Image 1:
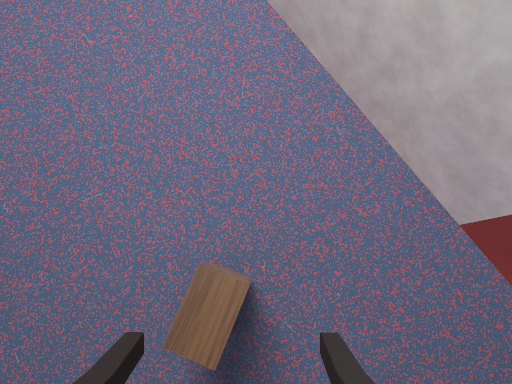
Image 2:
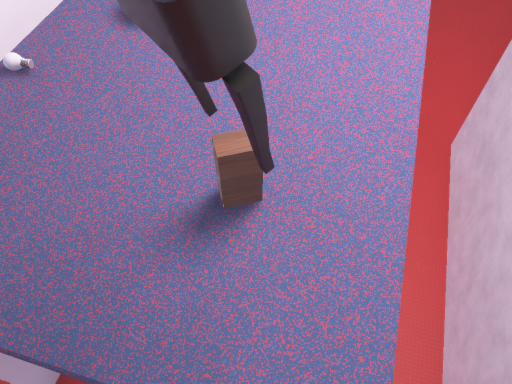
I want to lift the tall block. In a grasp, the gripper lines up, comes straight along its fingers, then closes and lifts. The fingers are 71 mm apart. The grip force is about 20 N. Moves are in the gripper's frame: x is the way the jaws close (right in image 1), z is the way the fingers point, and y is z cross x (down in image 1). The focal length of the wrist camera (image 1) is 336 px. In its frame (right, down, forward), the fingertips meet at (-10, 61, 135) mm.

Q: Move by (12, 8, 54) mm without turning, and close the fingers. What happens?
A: A finger hits the tall block on the way in.

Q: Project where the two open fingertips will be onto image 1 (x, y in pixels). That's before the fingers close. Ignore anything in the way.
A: (196, 310) and (322, 310)

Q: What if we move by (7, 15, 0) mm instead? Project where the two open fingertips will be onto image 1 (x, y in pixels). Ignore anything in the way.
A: (161, 379) and (337, 379)

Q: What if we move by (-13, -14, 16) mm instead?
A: (126, 295) and (284, 295)

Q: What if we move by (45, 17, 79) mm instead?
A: (255, 307) and (366, 307)

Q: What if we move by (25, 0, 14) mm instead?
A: (210, 327) and (369, 327)

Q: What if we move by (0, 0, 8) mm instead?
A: (150, 334) and (316, 334)

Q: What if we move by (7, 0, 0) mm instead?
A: (160, 343) and (336, 343)

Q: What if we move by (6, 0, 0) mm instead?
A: (157, 343) and (333, 343)
